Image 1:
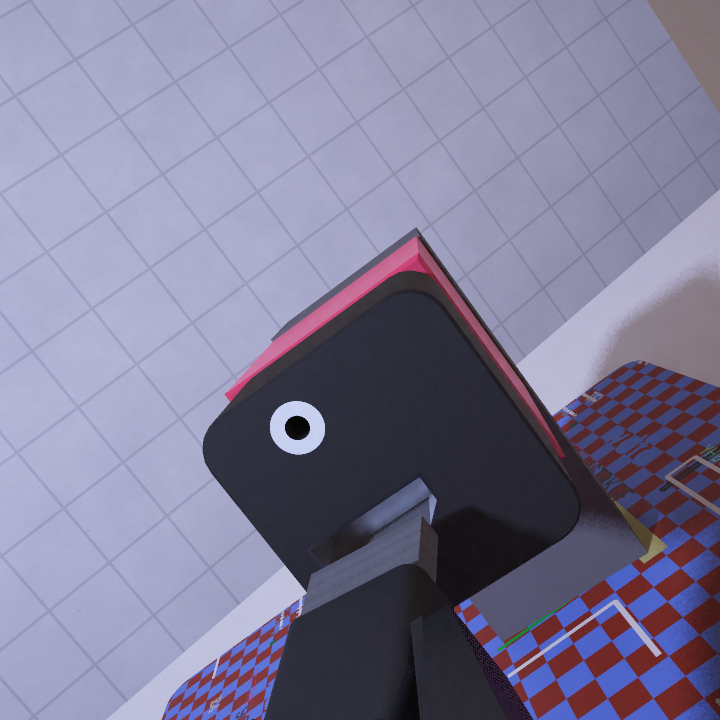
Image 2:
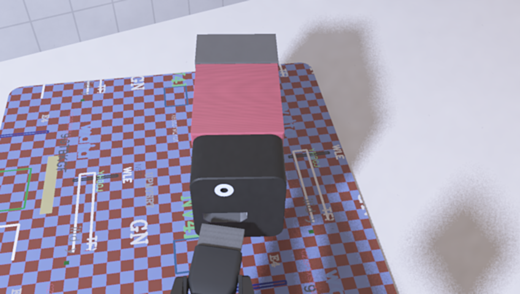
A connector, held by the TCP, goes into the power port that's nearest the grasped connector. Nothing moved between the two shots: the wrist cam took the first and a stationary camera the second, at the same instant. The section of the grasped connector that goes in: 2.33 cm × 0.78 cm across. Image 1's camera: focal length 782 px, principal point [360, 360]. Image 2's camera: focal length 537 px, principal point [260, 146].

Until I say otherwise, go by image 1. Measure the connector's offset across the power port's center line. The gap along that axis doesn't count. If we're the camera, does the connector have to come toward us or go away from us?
toward us
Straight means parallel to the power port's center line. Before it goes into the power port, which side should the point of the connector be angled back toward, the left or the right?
It should be angled back toward the left.
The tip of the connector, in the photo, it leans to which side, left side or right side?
right
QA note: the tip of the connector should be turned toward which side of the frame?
Left
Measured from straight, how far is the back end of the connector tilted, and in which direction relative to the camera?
13°, away from the camera
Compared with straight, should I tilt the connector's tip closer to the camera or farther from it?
Farther from the camera.
